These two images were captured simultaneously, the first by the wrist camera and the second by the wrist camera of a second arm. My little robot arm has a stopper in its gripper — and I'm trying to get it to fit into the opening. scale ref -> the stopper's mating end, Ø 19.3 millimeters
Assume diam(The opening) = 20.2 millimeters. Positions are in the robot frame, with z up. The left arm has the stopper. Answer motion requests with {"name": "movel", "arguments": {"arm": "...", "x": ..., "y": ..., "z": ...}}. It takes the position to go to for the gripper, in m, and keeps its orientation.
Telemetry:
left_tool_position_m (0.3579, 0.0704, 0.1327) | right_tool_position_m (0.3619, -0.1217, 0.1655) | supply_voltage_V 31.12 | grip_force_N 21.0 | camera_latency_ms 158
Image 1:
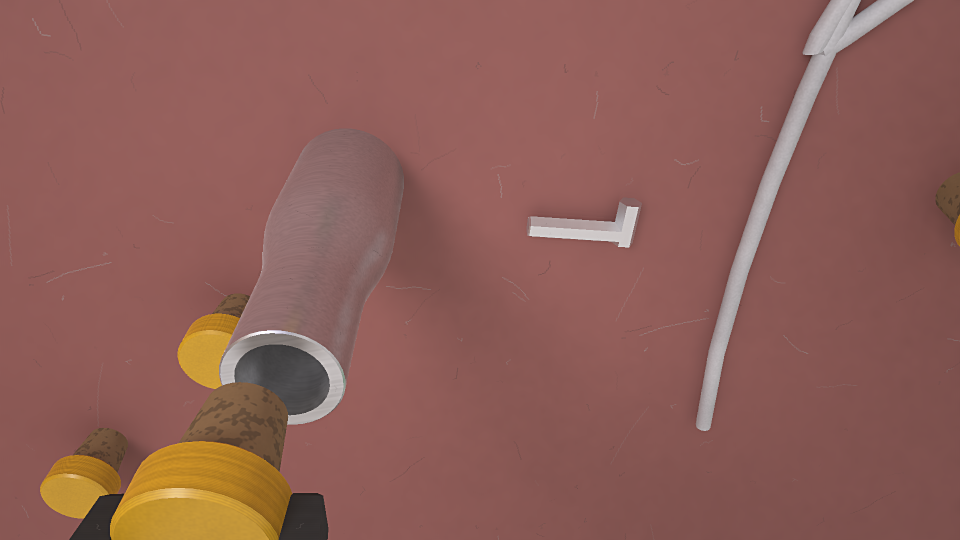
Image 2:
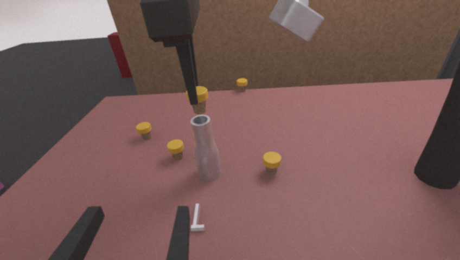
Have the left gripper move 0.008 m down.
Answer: {"name": "movel", "arguments": {"arm": "left", "x": 0.3579, "y": 0.0704, "z": 0.1247}}
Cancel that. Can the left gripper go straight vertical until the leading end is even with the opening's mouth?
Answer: {"name": "movel", "arguments": {"arm": "left", "x": 0.3579, "y": 0.0704, "z": 0.1220}}
